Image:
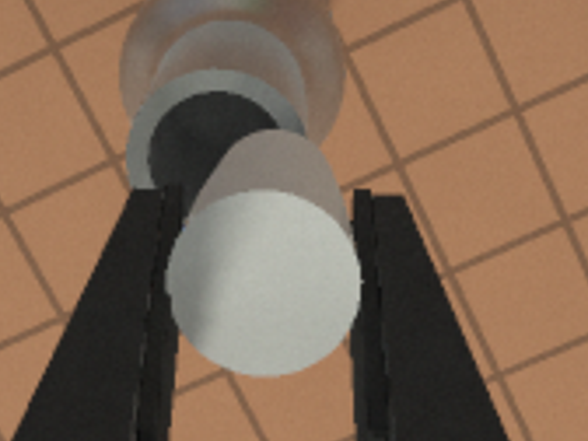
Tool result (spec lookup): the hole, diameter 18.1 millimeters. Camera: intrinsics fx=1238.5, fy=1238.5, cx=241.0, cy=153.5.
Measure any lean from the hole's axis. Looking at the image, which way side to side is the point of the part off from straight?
Right
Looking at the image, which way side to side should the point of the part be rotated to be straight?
Left
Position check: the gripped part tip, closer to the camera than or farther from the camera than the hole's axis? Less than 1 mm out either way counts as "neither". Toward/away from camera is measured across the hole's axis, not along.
farther
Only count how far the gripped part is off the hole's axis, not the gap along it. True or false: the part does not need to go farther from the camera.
True
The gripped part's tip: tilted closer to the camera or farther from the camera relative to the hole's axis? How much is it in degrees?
farther, 2 degrees
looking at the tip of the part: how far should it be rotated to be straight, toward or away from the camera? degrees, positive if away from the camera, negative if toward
-2°
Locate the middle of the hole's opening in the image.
x=217, y=159
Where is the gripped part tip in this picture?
x=274, y=187
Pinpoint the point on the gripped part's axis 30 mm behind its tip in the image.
x=266, y=258
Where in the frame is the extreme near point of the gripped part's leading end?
x=280, y=129
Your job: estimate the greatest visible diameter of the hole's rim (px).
140 px
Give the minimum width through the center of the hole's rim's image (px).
134 px
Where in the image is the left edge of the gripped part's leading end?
x=215, y=182
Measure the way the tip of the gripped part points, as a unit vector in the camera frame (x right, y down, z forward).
[0.05, -0.22, 0.97]
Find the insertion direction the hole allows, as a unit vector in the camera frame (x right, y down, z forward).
[0.03, -0.26, 0.97]
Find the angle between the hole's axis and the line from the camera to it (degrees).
16 degrees
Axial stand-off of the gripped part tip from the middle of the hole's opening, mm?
3.9 mm
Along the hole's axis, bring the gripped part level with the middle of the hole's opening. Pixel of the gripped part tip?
x=274, y=179
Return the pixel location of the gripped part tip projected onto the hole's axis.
x=216, y=168
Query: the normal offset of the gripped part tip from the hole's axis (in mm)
7.8 mm
